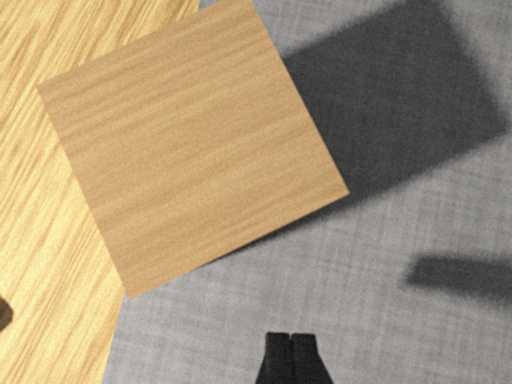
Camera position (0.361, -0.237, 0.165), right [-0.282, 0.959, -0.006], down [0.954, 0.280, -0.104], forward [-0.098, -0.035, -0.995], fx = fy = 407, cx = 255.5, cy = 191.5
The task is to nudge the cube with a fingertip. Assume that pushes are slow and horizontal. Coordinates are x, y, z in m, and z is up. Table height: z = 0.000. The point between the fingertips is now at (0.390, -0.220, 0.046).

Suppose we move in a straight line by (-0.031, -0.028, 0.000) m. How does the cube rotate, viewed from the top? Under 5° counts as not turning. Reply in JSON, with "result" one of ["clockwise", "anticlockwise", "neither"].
{"result": "neither"}

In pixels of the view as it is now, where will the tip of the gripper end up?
(226, 215)
